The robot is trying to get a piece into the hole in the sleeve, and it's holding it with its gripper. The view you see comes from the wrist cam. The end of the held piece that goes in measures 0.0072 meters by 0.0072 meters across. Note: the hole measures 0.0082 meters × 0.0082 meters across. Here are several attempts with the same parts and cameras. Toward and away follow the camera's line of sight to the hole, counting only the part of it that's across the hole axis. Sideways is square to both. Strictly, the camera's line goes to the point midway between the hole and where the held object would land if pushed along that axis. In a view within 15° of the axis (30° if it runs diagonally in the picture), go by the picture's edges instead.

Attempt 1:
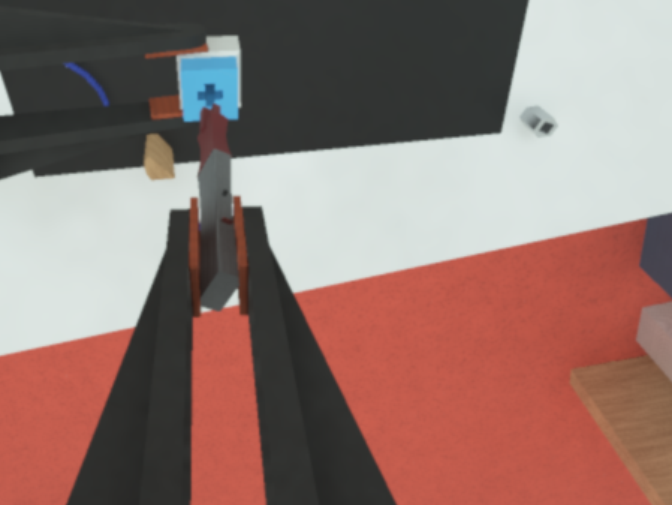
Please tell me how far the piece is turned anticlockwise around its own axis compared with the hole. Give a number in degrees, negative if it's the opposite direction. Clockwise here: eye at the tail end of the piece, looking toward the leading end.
-28
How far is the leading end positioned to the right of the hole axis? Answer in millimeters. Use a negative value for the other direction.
0
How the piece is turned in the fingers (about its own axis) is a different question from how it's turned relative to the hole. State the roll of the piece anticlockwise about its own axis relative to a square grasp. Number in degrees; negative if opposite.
-28
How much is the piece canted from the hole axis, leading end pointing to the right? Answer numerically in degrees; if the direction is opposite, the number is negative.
0
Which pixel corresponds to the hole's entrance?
[210, 95]

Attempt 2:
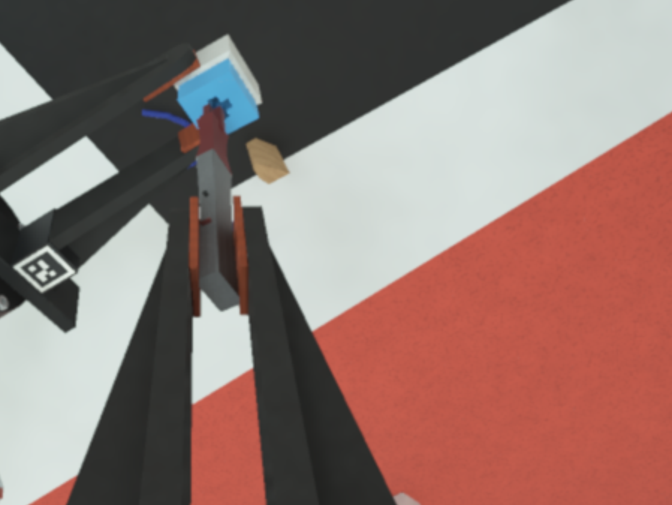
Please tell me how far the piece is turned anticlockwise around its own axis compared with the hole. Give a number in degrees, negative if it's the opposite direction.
-1
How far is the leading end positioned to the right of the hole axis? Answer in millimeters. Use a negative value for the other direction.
-2
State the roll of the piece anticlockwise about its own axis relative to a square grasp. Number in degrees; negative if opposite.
+28
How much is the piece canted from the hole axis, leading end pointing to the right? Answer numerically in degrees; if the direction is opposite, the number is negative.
0
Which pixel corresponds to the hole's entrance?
[218, 109]

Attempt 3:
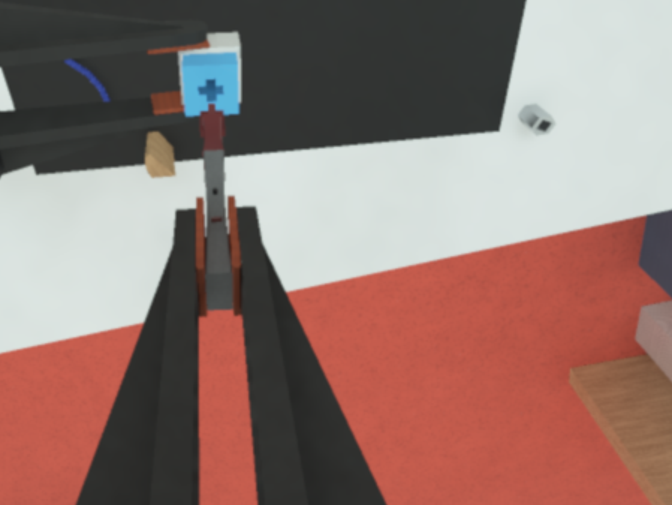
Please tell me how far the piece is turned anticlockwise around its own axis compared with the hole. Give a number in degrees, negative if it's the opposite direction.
0
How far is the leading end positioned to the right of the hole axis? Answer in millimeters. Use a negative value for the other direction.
0
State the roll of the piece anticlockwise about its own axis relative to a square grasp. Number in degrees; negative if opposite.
0
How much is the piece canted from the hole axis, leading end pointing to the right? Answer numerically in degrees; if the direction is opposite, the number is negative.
0
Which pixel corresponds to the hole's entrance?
[211, 90]

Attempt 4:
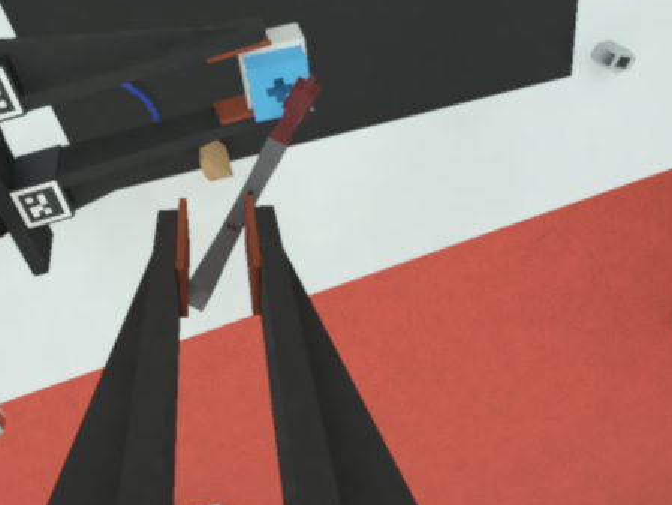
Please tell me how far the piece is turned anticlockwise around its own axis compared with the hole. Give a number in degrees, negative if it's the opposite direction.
-28
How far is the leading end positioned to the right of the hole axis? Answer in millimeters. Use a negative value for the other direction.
+8
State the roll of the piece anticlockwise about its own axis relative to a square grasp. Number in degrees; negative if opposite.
-15
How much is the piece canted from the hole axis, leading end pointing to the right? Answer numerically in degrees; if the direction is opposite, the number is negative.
+31
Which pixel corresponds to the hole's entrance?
[280, 91]

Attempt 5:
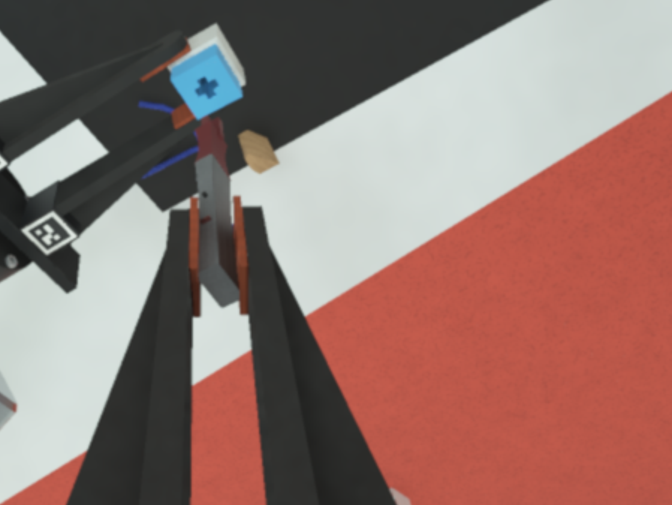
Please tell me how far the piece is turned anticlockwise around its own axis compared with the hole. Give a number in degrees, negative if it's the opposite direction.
+1
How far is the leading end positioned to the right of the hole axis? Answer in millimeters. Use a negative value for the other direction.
+1
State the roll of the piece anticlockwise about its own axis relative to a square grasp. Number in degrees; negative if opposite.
+29
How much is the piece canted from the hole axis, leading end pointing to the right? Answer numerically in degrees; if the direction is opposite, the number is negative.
-1
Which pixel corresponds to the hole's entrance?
[206, 88]

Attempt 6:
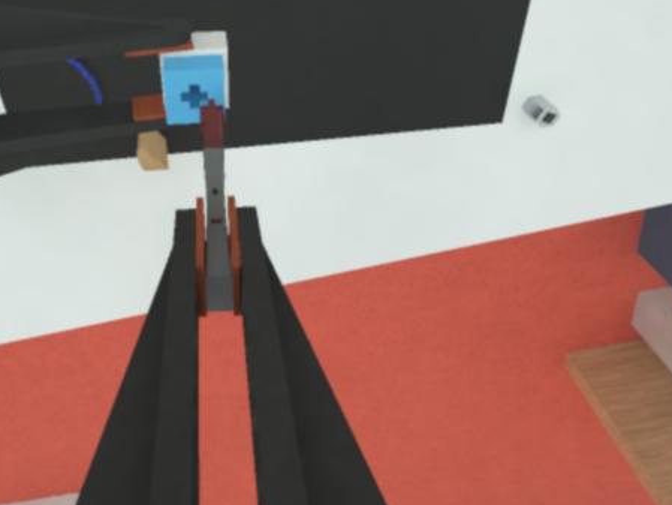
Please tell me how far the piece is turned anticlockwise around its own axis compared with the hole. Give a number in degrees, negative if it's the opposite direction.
0
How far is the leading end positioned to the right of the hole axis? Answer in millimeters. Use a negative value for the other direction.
+5
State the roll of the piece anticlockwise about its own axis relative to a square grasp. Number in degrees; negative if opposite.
0
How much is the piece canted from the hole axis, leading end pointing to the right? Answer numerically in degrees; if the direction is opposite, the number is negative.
0
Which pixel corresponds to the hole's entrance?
[194, 97]
